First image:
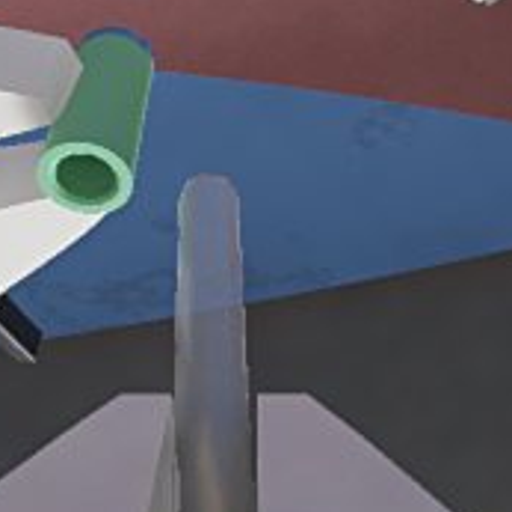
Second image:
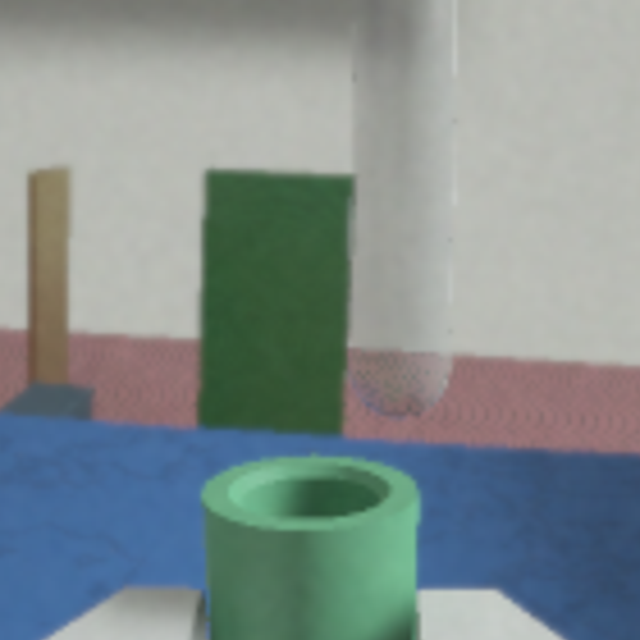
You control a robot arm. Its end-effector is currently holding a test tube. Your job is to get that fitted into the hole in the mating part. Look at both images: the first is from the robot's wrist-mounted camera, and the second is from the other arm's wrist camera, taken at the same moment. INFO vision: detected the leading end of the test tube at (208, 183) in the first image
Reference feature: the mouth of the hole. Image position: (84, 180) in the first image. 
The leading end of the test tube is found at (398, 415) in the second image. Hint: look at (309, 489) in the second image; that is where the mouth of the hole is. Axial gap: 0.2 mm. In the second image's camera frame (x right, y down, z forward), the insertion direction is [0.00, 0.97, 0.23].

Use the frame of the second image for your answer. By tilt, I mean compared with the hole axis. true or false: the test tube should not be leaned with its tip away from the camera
false
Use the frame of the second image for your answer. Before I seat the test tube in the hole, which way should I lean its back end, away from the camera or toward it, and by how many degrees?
Toward the camera, by 2.3 degrees.
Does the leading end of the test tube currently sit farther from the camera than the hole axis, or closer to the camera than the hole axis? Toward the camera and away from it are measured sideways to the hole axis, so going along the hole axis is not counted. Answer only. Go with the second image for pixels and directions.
Farther
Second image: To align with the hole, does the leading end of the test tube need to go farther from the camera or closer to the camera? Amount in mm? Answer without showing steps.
Closer, 17 mm
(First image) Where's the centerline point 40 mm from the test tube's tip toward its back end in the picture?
(212, 446)
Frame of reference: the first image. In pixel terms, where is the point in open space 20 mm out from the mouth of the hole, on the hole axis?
(59, 290)
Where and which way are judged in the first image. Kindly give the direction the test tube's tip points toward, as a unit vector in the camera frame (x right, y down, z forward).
[-0.04, -0.73, 0.68]
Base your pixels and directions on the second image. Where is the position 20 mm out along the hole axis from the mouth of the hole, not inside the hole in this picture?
(305, 183)
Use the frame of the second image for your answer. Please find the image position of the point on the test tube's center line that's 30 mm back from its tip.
(404, 42)
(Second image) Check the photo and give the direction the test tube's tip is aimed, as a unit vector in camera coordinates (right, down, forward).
[-0.01, 0.98, 0.19]
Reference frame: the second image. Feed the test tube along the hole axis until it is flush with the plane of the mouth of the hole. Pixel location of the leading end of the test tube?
(398, 417)
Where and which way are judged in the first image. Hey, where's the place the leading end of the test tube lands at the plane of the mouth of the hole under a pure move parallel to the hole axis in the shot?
(208, 182)
